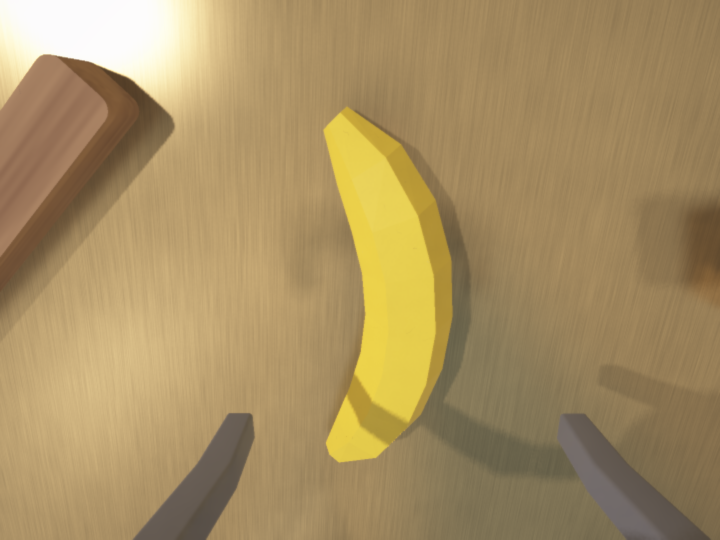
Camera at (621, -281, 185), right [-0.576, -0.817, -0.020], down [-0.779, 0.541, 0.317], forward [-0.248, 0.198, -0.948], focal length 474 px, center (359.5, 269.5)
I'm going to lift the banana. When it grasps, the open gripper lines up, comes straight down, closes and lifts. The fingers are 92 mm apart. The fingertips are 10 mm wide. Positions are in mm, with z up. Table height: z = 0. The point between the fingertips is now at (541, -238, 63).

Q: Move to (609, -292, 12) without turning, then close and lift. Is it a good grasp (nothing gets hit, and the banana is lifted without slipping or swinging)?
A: No

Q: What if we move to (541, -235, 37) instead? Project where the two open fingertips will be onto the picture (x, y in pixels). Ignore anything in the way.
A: (265, 383) and (523, 384)

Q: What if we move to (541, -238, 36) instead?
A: (272, 377) and (530, 377)
